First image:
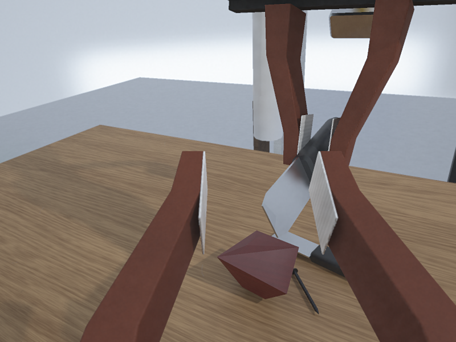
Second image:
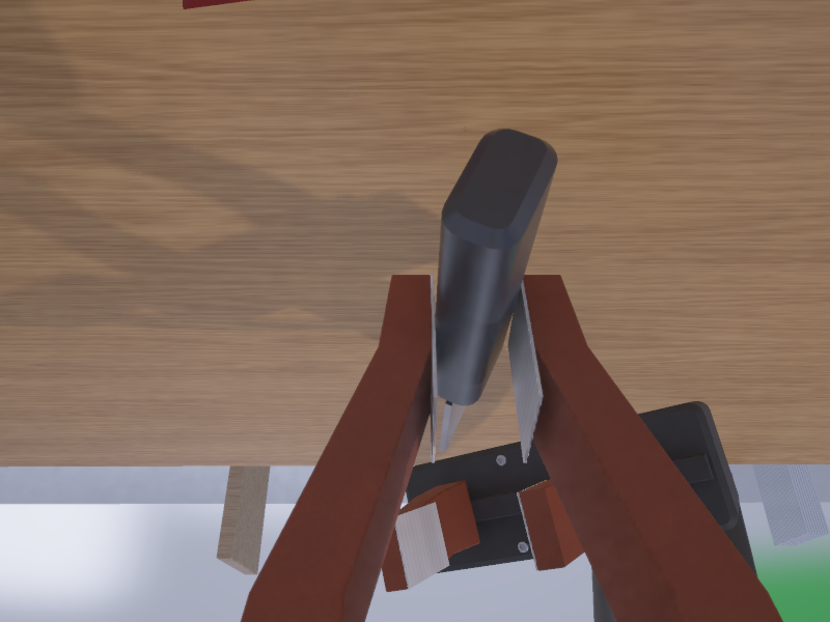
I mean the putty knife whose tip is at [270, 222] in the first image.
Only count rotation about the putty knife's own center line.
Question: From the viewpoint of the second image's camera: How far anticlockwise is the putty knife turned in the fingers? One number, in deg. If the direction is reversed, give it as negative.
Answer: -25
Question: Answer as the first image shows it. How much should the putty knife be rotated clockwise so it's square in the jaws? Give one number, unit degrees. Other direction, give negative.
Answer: 25
